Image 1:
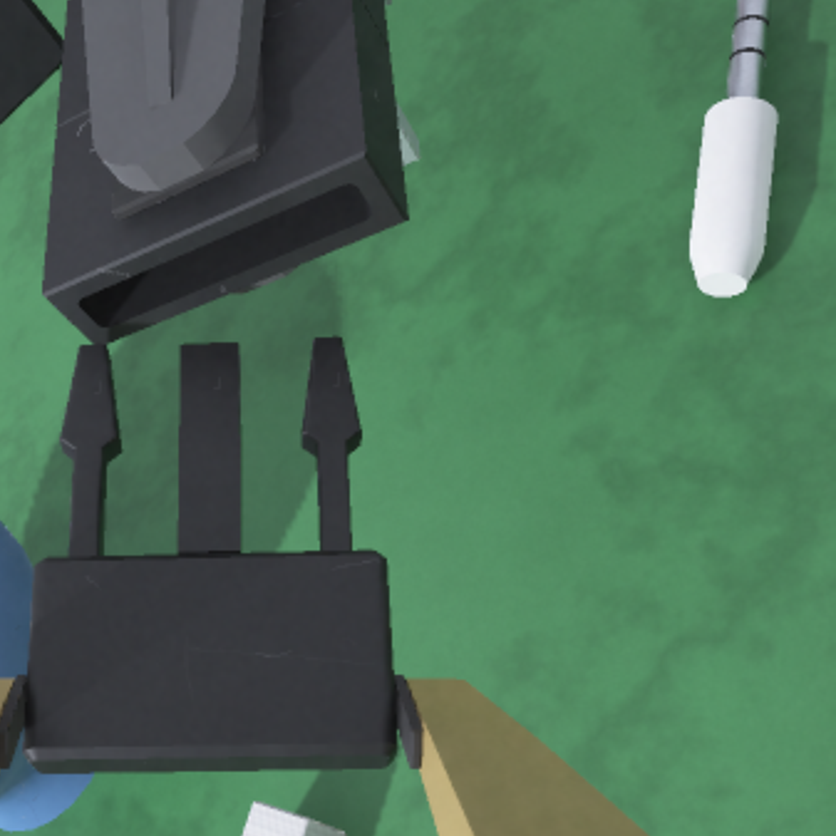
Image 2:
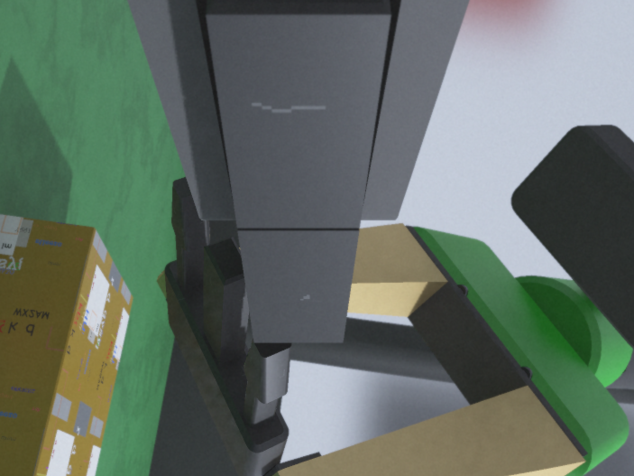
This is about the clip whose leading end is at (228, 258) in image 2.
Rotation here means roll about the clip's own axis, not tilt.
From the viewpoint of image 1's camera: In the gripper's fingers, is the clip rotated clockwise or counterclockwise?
counterclockwise
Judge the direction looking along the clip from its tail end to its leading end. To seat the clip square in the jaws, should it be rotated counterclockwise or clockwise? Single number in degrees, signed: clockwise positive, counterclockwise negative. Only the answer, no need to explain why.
3.2
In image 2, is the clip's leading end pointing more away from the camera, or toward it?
toward
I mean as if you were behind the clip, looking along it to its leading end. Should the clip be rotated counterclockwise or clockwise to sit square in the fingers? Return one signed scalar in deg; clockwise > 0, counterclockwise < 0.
3.2
